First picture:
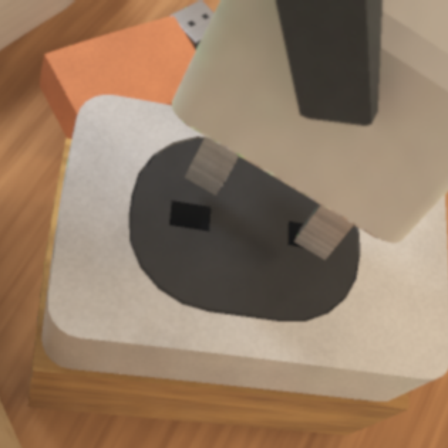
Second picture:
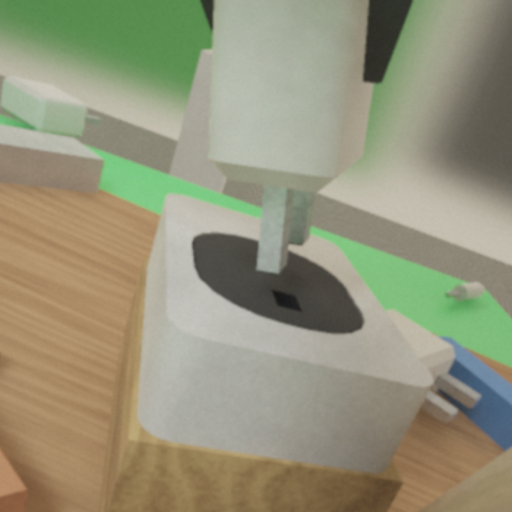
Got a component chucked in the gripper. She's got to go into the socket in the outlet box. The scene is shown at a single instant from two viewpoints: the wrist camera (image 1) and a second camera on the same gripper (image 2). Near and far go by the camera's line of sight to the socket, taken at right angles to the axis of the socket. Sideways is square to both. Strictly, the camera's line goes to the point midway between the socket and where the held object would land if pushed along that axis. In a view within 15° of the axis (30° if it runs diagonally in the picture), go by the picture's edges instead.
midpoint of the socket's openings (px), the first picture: (249, 225)
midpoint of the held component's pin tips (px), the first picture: (258, 213)
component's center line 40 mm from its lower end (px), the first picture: (372, 45)
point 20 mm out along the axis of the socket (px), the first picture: (289, 173)
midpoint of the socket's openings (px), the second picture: (277, 277)
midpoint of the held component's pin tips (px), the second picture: (285, 254)
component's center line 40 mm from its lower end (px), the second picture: (308, 27)
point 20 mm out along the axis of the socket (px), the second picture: (311, 183)
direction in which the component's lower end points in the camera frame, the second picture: [-0.11, 0.90, 0.42]
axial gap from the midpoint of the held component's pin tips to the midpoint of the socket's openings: 5.2 mm
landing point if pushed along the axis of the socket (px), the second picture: (277, 277)
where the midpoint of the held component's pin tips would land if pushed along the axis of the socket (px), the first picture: (248, 225)

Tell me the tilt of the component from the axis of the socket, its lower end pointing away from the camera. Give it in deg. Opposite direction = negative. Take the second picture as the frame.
0

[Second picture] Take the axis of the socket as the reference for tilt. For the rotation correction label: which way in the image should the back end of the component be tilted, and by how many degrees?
Right, 14°

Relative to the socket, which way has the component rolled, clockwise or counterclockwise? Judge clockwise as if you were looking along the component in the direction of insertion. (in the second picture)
clockwise
